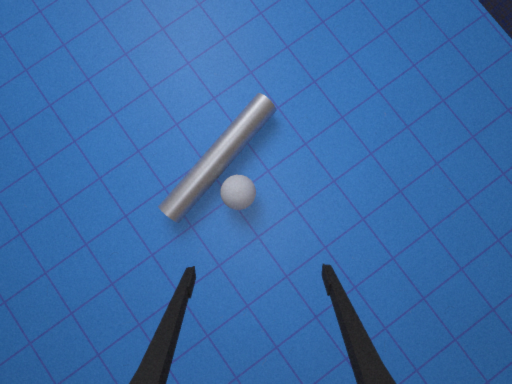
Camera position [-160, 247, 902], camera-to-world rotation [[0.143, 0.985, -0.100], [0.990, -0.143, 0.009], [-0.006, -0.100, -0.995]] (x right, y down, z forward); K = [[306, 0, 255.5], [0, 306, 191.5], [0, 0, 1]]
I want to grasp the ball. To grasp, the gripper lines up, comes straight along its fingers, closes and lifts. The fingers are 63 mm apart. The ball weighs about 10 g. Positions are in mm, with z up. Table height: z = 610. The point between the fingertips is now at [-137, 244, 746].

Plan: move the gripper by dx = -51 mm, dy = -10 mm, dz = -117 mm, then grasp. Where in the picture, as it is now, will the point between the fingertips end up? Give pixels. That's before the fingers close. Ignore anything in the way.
[239, 193]

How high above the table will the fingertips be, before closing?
19 mm

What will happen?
It's held firmly, and lifts cleanly.

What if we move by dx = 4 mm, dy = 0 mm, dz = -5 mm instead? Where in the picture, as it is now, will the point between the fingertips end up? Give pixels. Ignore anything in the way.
[259, 276]

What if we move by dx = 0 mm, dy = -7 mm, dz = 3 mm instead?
[245, 273]

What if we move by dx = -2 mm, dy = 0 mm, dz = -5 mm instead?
[258, 264]

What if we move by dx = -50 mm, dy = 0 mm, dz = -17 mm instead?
[245, 176]

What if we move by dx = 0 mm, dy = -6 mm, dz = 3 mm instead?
[246, 273]

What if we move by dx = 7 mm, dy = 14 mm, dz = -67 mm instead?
[278, 262]

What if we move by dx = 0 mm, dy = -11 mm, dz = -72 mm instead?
[243, 257]
